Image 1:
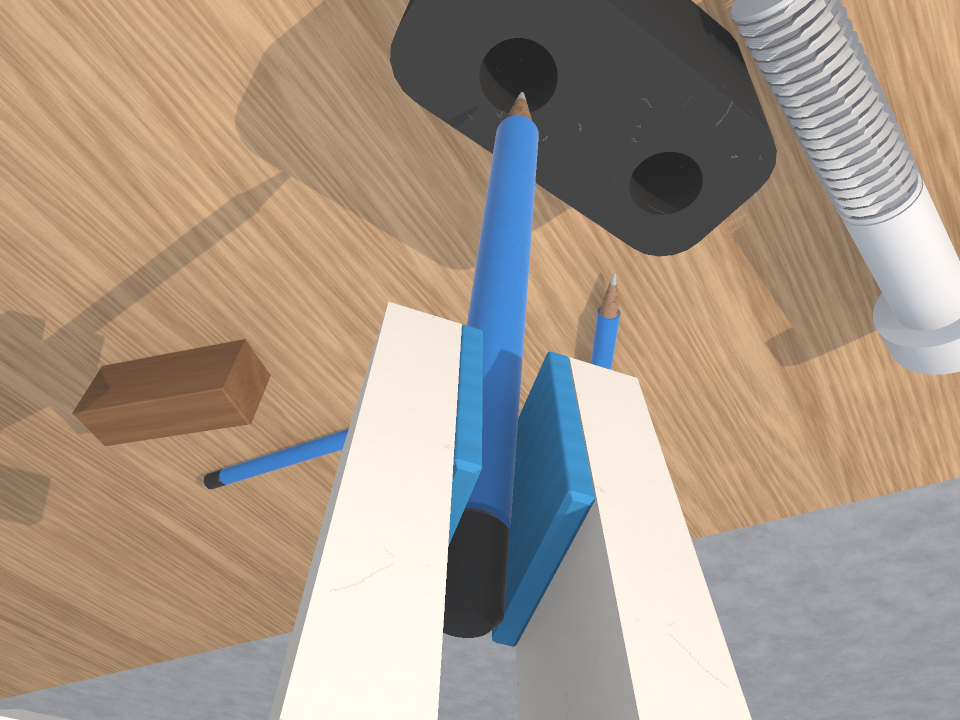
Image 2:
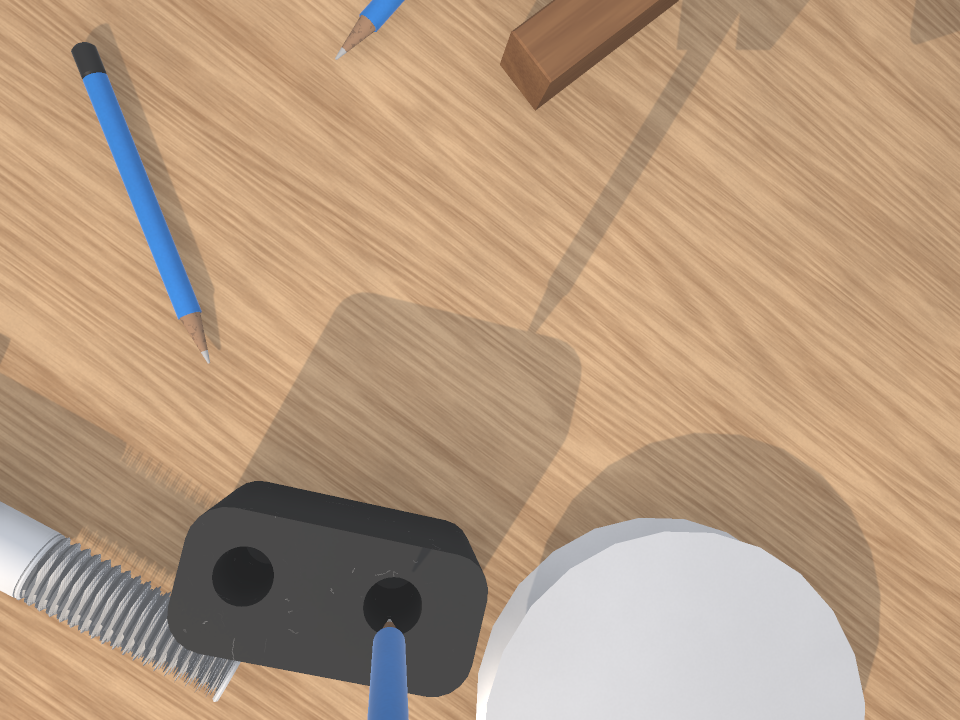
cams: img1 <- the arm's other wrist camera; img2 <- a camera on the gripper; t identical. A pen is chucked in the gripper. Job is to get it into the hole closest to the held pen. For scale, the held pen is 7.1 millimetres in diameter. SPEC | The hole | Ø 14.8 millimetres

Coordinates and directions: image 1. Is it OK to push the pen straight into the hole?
Yes. It's lined up and straight, so push it straight in.
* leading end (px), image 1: (522, 93)
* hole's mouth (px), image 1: (518, 77)
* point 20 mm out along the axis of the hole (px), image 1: (511, 128)
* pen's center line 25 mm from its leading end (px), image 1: (514, 165)
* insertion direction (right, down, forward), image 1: [0.09, -0.70, 0.71]
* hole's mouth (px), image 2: (392, 606)
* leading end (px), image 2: (389, 620)
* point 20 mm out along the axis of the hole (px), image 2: (392, 633)
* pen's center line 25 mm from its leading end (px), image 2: (388, 659)
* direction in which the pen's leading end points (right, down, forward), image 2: [-0.11, 0.02, 0.99]
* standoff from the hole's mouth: 7.9 mm
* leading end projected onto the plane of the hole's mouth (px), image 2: (389, 610)
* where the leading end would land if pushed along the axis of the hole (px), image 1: (524, 75)
